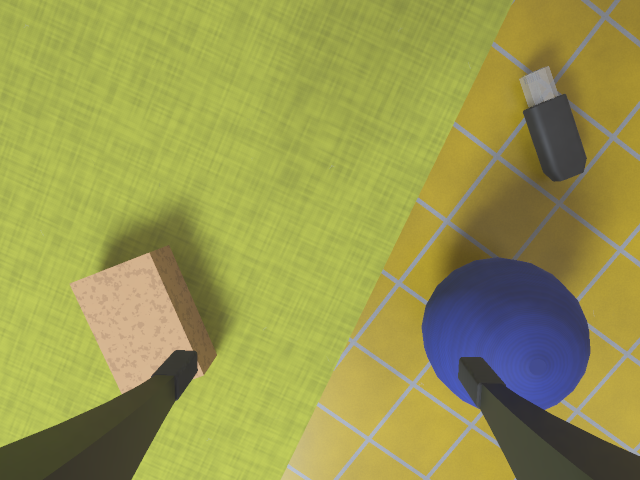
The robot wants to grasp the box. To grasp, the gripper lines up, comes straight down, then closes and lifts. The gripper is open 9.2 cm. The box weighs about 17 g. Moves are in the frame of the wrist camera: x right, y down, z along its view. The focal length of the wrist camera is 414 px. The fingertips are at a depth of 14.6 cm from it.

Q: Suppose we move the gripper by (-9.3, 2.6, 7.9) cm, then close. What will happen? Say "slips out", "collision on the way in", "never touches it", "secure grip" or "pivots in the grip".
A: slips out

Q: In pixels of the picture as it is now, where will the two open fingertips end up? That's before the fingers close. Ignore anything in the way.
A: (71, 367) and (238, 371)

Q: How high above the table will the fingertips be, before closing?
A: 0.5 cm
